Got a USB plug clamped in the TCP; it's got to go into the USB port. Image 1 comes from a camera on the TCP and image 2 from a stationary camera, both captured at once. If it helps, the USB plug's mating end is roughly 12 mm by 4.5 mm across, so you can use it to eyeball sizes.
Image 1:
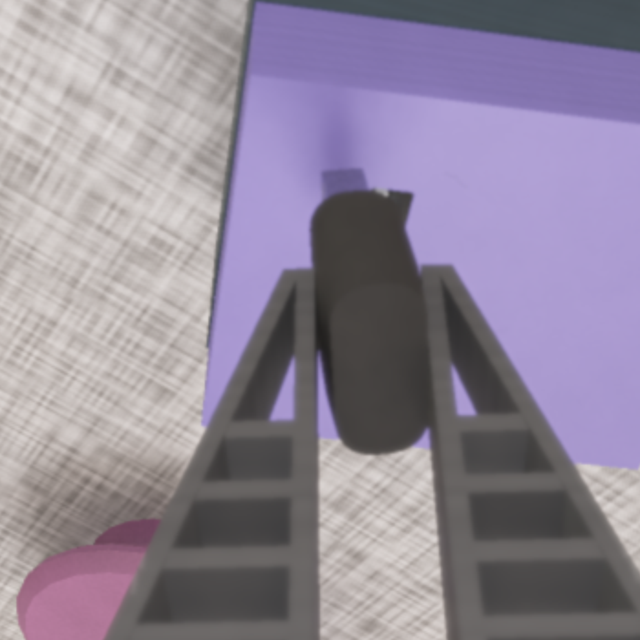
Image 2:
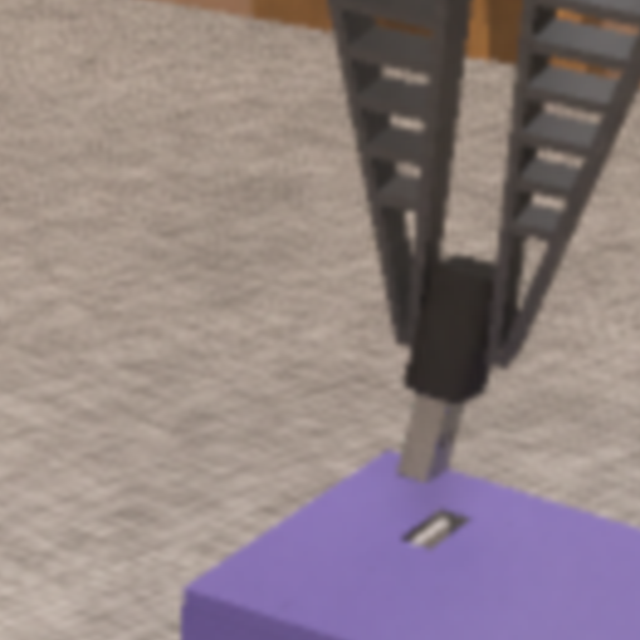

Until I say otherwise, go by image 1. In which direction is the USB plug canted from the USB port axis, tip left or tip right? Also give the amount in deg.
Left, 6 degrees
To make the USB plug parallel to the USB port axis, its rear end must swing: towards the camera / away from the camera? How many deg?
Away, 14 degrees
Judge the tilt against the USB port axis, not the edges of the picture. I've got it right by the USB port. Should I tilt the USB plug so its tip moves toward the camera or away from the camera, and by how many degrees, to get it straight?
Tip toward the camera, 14°
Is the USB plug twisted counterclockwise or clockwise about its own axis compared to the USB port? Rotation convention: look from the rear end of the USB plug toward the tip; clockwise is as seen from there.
Counterclockwise
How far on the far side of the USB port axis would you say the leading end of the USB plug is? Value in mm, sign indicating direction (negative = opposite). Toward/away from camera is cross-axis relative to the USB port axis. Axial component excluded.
-6.2
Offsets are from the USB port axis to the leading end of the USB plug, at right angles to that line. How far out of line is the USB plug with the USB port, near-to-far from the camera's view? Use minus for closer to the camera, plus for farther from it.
-6.2 mm
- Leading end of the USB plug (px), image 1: (343, 219)
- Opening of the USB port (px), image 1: (382, 231)
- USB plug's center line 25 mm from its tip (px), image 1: (374, 345)
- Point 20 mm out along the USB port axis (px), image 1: (389, 364)
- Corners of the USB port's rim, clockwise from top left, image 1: (370, 187), (415, 192), (393, 274), (351, 269)
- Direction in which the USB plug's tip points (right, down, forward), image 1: [-0.09, -0.44, 0.89]
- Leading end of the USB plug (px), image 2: (421, 473)
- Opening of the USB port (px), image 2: (435, 528)
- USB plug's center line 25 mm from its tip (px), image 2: (467, 297)
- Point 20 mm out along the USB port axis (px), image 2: (449, 392)
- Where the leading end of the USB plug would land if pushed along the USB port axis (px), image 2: (418, 505)
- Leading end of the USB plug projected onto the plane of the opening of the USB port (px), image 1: (343, 191)
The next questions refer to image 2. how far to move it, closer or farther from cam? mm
closer, 6.9 mm
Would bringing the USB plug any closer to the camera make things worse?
No
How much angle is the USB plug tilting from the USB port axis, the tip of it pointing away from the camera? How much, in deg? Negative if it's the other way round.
-12
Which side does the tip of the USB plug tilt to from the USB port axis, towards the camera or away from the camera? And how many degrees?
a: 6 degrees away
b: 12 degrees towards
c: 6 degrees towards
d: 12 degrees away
b
